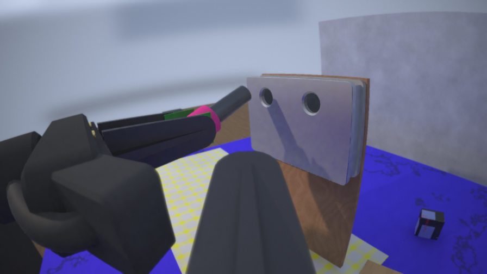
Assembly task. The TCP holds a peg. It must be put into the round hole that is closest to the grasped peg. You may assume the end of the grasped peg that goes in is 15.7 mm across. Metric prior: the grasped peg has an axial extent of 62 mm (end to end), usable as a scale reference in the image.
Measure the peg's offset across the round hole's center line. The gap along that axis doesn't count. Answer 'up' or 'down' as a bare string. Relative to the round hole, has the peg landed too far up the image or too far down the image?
up
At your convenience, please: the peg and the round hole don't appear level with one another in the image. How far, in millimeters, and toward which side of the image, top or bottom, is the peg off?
Toward the top, 6.9 mm
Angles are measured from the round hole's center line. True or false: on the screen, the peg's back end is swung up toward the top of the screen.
False
